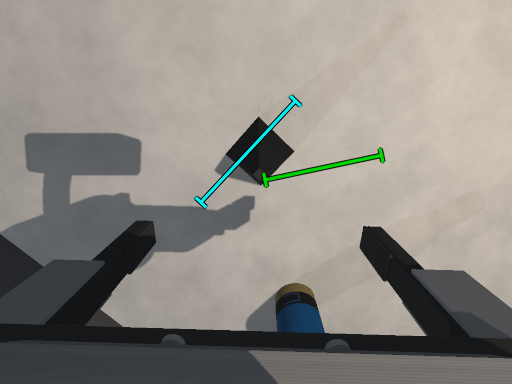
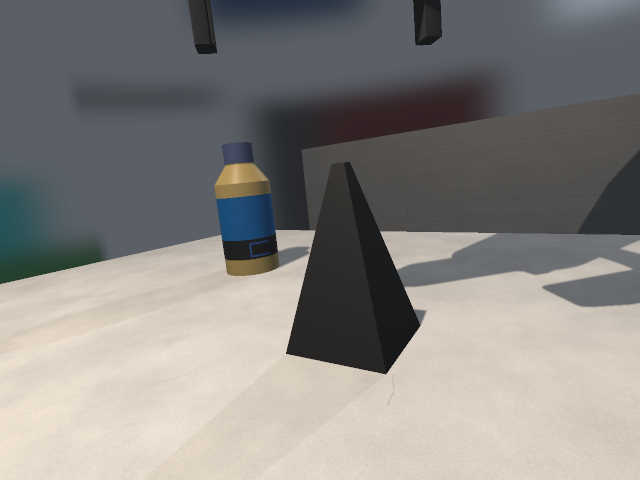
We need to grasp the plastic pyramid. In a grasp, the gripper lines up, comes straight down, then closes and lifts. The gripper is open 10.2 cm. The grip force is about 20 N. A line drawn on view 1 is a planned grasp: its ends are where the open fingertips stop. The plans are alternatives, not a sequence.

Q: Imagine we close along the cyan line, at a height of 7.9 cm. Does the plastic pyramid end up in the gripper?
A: No.

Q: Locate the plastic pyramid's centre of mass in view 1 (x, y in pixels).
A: (259, 157)

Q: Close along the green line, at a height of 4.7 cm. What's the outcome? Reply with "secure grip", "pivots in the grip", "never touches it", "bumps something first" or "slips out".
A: bumps something first
